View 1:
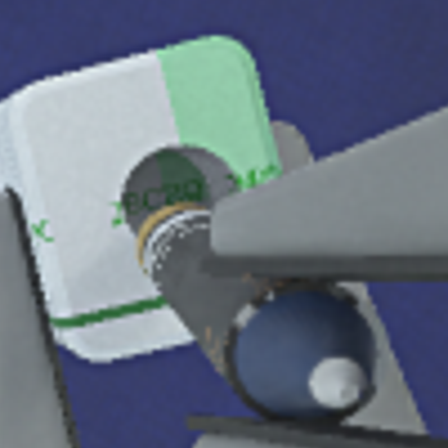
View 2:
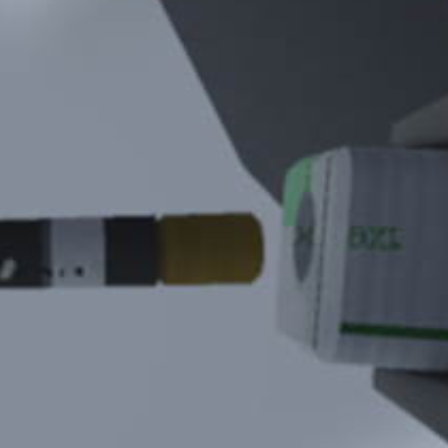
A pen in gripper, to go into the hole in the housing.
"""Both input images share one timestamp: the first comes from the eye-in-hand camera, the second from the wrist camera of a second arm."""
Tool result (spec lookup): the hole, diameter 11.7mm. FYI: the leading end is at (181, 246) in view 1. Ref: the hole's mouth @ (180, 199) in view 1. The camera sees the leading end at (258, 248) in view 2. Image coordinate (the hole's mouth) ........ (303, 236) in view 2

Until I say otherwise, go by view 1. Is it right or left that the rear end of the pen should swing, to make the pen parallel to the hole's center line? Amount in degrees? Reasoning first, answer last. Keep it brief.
Leading end at (181, 246)
50 mm back along its center line: (224, 283)
If it were straight, that would be at (272, 256)
The difference has a component of 47.3 px left
At about 13.15 px/mm, that's 47.3 / 13.15 = 3.6 mm
Its rear end leans asin(3.6 / 50) = 4° that way, so its leading end points right
Final answer: right, 4°
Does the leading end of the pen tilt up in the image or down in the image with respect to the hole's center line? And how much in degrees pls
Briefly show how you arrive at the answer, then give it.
Leading end at (181, 246)
50 mm back along its center line: (224, 283)
If it were straight, that would be at (272, 256)
The difference has a component of 26.7 px down in the image
At about 12.07 px/mm, that's 26.7 / 12.07 = 2.2 mm
Its rear end leans asin(2.2 / 50) = 3° that way, so its leading end points up in the image
Final answer: up, 3°
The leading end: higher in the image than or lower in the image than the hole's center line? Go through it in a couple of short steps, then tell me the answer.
Leading end at (181, 246), hole at (180, 199)
Gap along the axis ≈ 6.1 mm
Pushed straight in, it lands at (173, 245)
Its miss has a component of 45.8 px down in the image
Scale that way ≈ 9.38 px/mm
Offset = 45.8 / 9.38 = 4.9 mm
Final answer: lower
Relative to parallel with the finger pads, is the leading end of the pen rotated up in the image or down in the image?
up
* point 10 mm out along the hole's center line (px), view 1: (195, 199)
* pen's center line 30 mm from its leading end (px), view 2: (13, 254)
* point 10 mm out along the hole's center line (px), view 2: (222, 231)
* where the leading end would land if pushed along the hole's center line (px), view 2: (311, 250)
